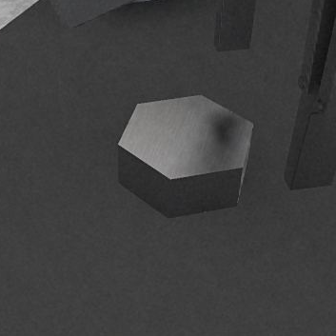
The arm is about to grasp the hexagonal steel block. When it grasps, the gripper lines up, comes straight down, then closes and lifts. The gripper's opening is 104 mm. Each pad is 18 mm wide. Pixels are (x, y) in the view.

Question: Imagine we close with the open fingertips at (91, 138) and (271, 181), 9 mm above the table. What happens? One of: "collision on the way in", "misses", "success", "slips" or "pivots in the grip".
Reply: success
